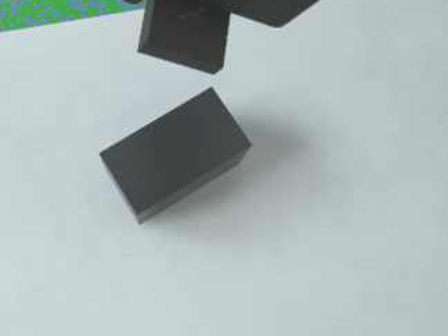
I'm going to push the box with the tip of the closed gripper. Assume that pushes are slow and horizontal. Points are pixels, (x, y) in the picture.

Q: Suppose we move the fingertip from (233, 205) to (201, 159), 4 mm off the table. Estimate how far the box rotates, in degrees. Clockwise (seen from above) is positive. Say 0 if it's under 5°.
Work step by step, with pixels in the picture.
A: In the picture, it goes mostly up.
The center of mass is at (173, 159). Projected to the push's height, it's at (172, 166).
The push's line passes right of the center of mass.
Pushing up, right of the center of mass, turns it counterclockwise.
Answer: -31
